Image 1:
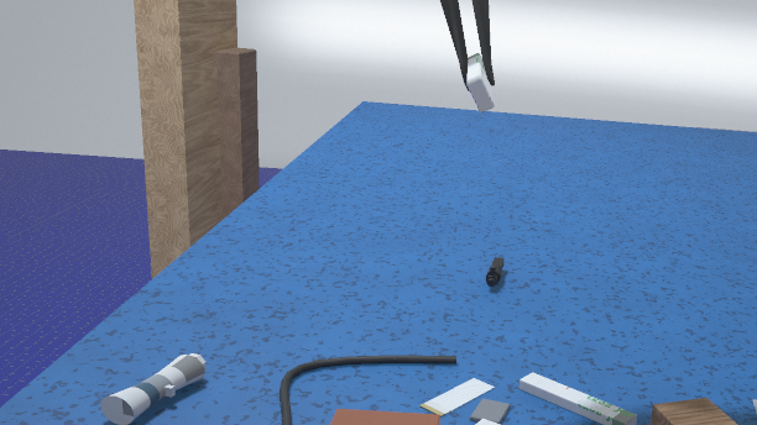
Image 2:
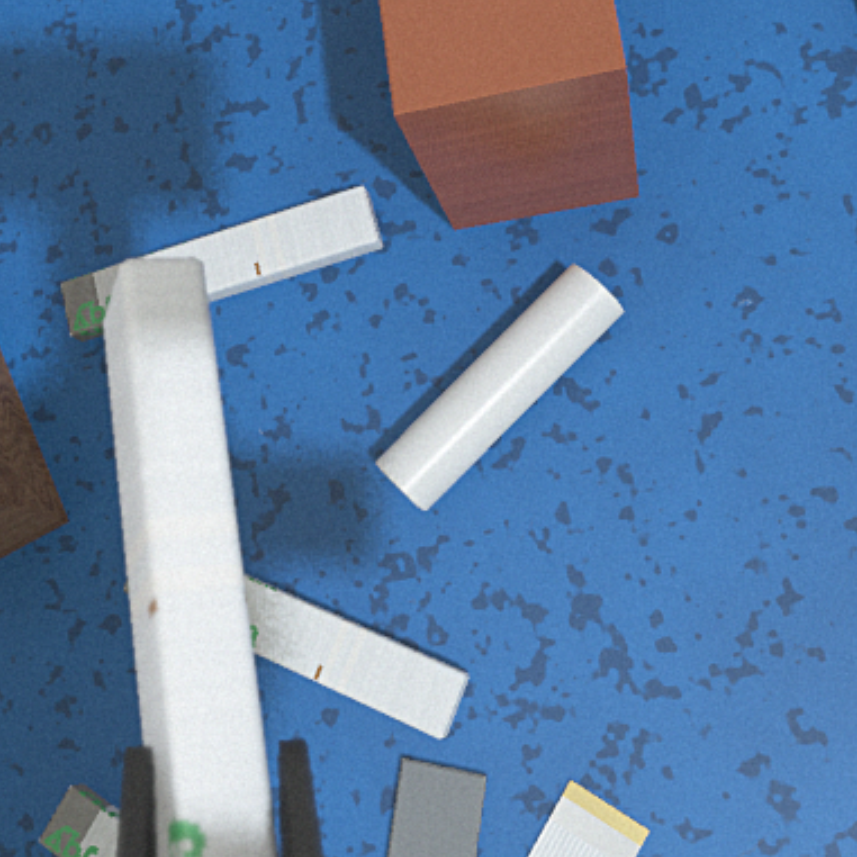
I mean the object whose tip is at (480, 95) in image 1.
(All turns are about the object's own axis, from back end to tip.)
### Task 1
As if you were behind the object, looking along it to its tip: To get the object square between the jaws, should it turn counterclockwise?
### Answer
Yes

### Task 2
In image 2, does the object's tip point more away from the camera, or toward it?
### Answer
Away
